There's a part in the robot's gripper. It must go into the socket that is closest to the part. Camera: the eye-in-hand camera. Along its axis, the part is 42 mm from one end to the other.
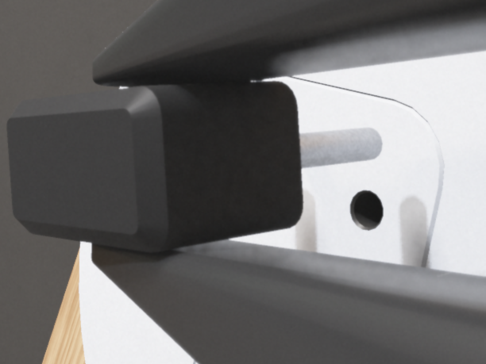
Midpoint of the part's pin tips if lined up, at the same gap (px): (280, 193)
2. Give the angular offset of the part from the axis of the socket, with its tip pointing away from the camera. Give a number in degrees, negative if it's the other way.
-1
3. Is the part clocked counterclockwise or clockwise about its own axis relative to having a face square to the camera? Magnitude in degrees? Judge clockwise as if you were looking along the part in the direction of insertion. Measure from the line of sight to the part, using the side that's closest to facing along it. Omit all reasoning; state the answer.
Clockwise, 4°
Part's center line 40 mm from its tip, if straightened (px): (76, 147)
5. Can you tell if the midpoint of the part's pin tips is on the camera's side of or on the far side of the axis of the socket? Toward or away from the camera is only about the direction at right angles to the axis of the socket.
Camera's side
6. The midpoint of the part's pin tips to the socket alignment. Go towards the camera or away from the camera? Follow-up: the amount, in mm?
Away, 7.0 mm
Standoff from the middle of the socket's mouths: 7.6 mm
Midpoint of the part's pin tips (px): (315, 144)
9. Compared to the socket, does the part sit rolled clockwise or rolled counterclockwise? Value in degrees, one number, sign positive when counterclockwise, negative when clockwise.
14
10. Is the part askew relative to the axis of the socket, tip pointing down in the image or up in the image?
Up
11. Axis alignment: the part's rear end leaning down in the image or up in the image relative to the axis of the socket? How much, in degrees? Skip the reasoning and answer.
Down, 4°
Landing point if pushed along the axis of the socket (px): (351, 144)
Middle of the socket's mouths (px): (315, 191)
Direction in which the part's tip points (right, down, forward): [0.84, -0.08, 0.53]
